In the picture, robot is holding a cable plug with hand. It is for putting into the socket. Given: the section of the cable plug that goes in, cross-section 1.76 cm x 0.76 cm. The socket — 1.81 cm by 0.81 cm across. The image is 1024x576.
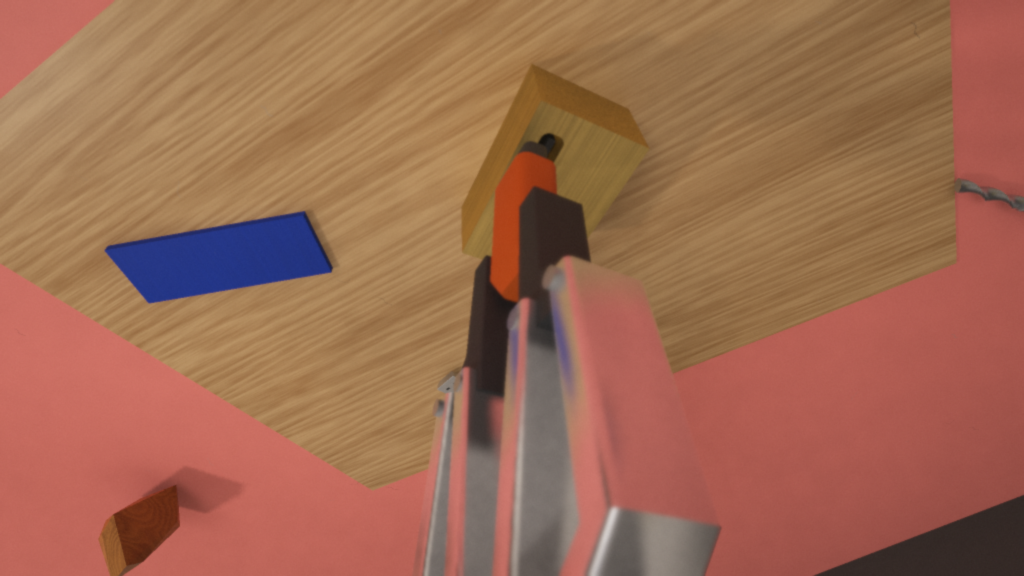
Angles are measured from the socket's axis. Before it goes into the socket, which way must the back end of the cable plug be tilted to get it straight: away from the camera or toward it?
The back end must be tilted 9° toward the camera.
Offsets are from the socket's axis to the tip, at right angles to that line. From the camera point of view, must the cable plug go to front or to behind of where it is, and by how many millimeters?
To behind, 4.9 mm
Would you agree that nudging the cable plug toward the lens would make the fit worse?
Yes
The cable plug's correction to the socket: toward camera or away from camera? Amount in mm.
Away from camera, 4.9 mm.
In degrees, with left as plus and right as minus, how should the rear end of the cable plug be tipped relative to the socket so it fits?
-7°
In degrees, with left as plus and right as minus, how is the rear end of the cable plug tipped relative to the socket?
+7°
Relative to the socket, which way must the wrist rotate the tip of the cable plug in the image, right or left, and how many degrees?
Left, 7 degrees
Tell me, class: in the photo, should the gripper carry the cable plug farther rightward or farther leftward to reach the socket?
It should carry it farther rightward.
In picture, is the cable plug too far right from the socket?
No
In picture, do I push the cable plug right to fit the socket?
Yes
